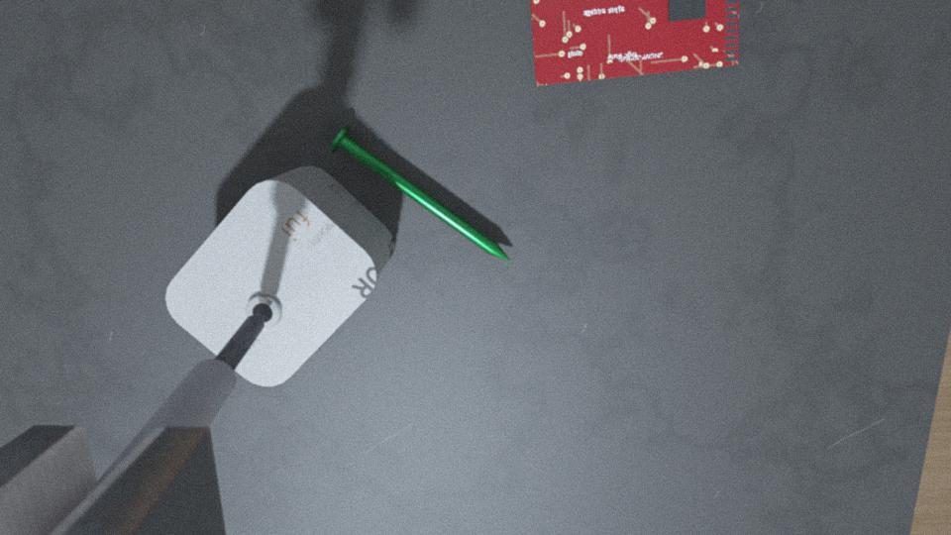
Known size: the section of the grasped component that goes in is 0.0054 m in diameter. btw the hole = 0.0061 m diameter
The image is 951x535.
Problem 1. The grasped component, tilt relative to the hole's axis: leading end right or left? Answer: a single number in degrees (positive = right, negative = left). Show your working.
Leading end at (262, 313)
50 mm back along its center line: (200, 397)
If it were straight, that would be at (174, 397)
The difference has a component of 24.9 px right
At about 4.64 px/mm, that's 24.9 / 4.64 = 5.4 mm
Its tail end leans asin(5.4 / 50) = 6° that way, so its leading end points left
So: -6
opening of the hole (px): (262, 312)
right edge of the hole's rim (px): (272, 313)
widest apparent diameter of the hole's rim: 21 px
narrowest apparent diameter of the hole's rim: 19 px
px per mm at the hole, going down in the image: 3.2
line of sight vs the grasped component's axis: 25°
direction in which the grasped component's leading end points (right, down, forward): [-0.07, -0.28, 0.96]
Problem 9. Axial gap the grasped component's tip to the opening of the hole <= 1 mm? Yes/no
yes
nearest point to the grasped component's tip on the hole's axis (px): (262, 313)
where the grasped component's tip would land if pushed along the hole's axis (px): (262, 313)
